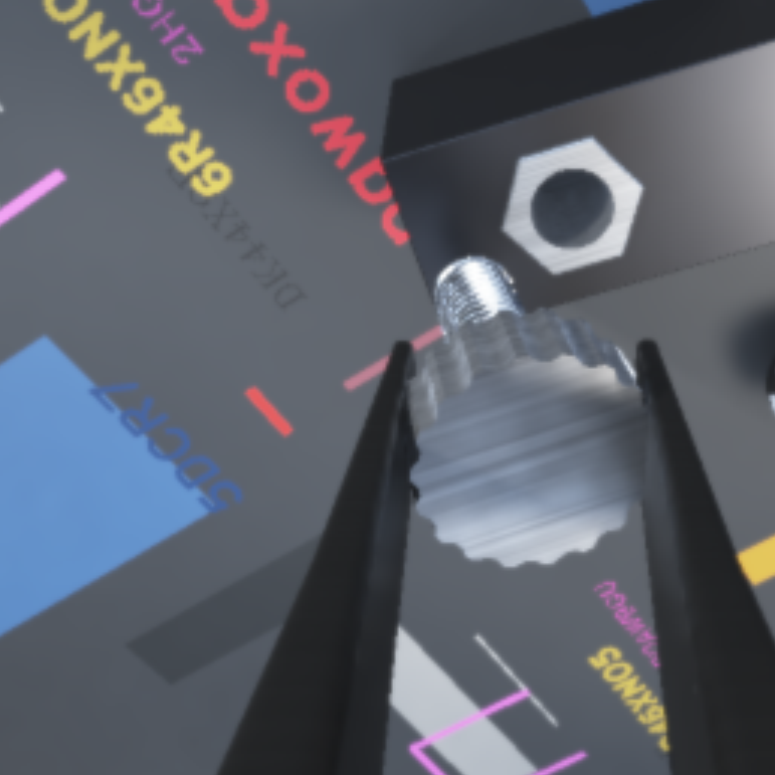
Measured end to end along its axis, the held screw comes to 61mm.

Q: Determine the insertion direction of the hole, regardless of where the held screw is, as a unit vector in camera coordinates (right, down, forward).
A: [-0.06, -0.54, 0.84]

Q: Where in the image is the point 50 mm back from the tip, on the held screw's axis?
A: (522, 426)

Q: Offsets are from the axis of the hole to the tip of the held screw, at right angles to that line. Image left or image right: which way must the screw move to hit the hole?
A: Image right

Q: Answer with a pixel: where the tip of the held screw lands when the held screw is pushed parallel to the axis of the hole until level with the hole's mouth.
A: (471, 266)

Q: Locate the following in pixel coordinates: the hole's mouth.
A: (572, 209)

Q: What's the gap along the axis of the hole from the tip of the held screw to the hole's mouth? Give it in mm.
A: 13 mm

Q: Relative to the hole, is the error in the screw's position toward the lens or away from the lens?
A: Away from the lens

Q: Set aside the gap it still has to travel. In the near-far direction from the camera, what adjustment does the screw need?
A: Move it nearer the camera.

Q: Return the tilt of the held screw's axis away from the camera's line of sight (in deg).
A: 27°

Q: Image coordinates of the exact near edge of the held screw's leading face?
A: (466, 259)

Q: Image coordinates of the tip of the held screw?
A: (472, 292)

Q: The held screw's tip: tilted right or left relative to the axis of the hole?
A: Left

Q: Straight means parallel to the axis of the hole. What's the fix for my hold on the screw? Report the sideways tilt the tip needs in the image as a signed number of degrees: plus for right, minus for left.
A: 8°

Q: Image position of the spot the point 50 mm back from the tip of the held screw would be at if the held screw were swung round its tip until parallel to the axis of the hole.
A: (480, 427)
